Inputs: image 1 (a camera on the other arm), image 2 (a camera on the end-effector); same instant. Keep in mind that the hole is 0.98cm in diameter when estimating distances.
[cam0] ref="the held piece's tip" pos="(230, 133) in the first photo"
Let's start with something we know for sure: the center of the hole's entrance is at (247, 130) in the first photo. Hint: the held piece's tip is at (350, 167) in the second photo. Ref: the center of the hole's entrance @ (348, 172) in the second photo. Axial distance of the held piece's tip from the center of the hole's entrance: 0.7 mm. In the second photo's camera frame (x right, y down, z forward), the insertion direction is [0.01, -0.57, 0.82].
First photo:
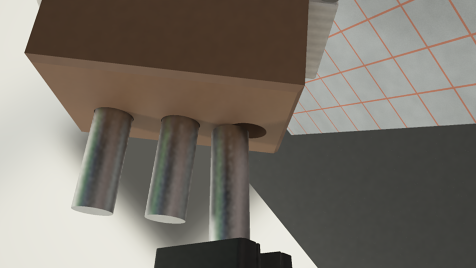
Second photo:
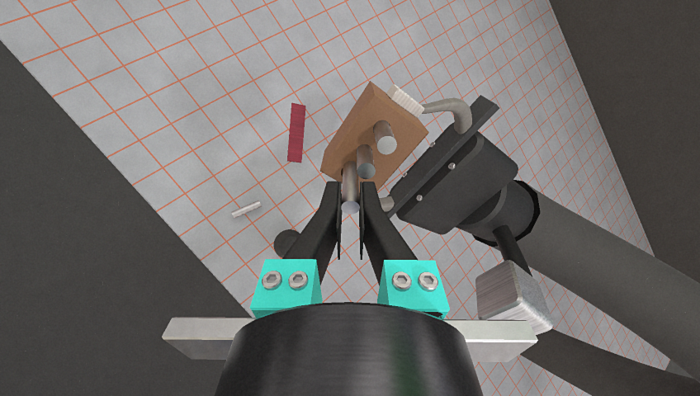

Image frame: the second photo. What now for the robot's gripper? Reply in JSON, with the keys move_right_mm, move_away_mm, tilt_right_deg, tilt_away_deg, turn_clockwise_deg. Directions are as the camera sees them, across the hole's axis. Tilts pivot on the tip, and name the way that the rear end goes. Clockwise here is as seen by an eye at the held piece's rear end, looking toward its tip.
{"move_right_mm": -1.4, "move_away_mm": 4.2, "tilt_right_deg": 0, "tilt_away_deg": -7, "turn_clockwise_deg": 0}
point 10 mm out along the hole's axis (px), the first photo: (243, 168)
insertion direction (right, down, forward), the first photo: [0.10, -0.92, 0.38]
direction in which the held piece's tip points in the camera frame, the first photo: [0.00, -0.90, 0.43]
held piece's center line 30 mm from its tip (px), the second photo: (350, 199)
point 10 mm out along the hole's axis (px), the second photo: (348, 180)
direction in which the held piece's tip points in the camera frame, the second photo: [0.01, -0.66, 0.75]
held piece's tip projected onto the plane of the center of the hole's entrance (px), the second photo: (350, 166)
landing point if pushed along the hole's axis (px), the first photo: (230, 130)

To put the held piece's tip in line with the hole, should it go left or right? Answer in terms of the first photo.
right
